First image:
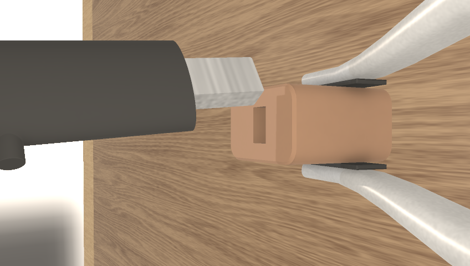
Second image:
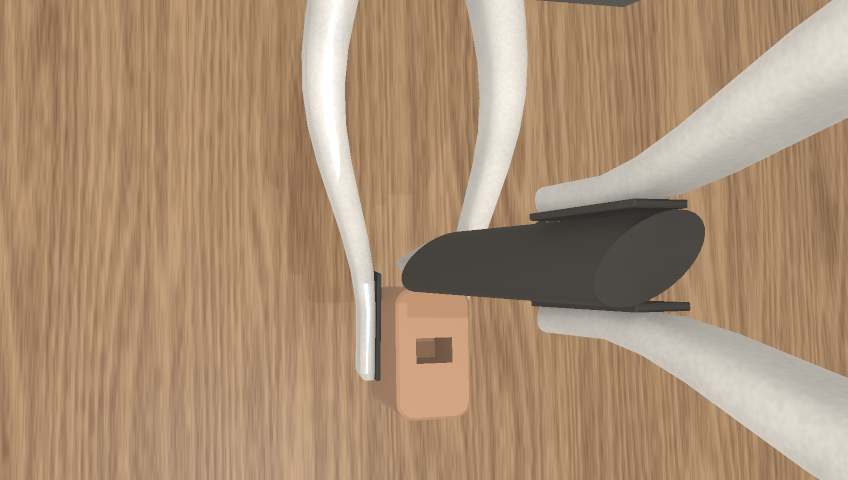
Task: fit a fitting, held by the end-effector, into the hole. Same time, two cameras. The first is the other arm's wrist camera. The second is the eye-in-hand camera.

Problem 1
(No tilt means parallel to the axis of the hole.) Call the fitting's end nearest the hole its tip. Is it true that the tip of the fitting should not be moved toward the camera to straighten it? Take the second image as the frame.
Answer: Yes
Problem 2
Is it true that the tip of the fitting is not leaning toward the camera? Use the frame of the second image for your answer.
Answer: No
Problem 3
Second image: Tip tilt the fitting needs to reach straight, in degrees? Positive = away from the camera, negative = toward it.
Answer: +5°
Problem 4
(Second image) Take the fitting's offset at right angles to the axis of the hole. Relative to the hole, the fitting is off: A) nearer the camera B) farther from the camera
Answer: A
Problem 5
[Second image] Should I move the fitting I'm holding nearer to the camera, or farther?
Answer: I should move it farther.
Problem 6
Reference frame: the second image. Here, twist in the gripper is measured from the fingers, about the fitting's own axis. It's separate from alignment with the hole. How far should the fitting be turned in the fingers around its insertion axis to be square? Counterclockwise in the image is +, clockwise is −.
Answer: -30°
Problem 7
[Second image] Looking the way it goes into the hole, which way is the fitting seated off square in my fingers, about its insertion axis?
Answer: Counterclockwise
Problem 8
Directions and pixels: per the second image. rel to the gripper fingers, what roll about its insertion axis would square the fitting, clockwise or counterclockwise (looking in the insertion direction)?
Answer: clockwise
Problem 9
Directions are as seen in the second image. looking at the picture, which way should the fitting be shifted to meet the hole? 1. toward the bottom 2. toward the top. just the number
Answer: 1
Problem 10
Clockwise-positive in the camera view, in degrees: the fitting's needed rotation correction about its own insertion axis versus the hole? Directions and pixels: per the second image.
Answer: 30°
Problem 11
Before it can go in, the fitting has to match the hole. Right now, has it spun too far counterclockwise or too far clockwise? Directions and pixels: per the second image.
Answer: counterclockwise
